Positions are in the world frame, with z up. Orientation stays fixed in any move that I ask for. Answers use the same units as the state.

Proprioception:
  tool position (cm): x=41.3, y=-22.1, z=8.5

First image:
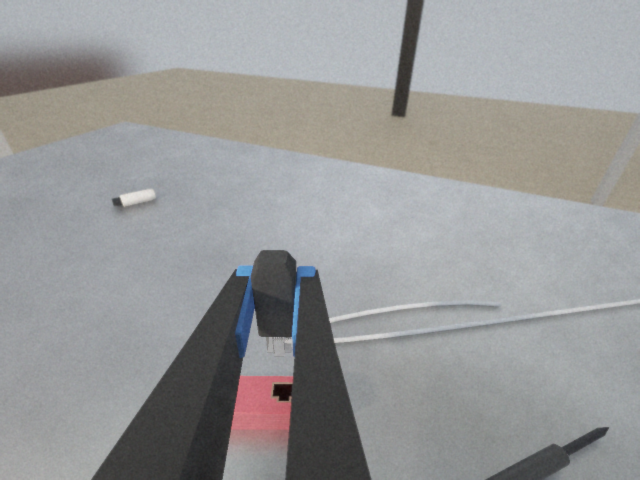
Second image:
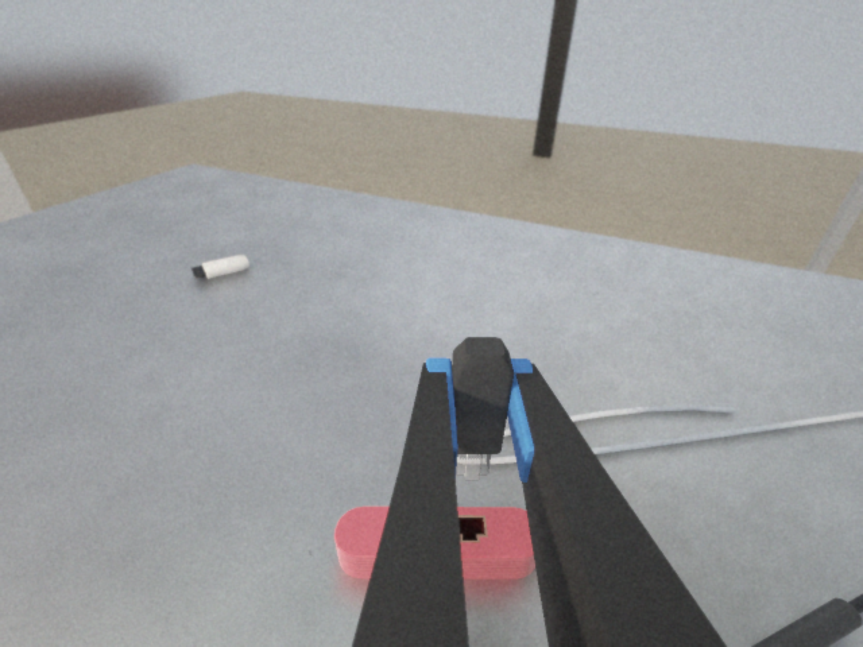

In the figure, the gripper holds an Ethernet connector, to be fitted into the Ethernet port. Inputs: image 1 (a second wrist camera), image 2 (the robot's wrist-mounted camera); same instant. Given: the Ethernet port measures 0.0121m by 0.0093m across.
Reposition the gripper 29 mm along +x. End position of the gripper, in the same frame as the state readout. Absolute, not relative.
x=44.2, y=-22.1, z=8.5
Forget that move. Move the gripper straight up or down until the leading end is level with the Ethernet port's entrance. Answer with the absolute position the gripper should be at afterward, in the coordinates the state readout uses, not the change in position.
x=41.3, y=-22.1, z=5.4
